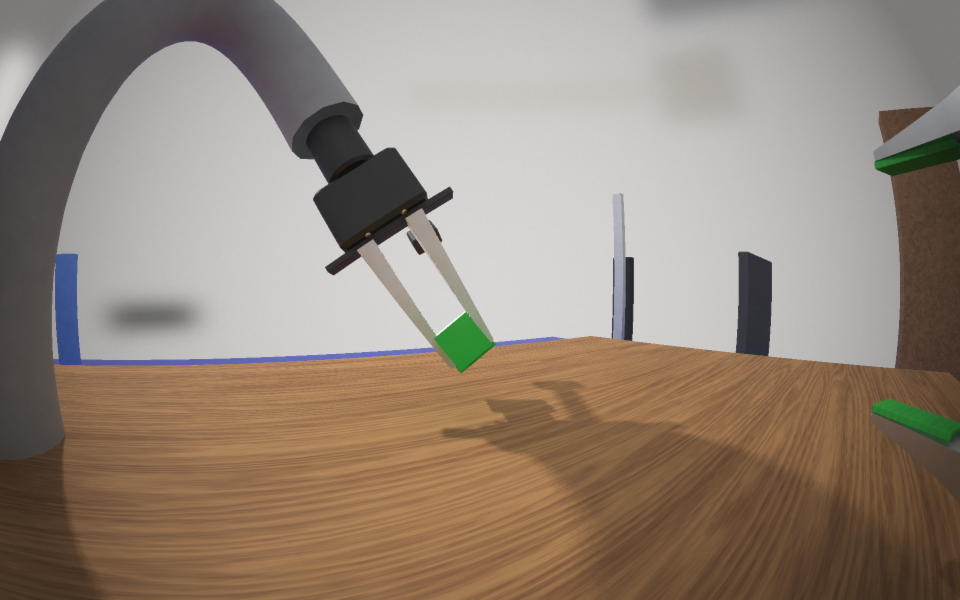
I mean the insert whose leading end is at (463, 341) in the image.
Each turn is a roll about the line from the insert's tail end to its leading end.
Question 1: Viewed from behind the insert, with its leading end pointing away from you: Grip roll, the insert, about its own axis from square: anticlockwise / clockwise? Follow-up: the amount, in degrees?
Clockwise, 6°
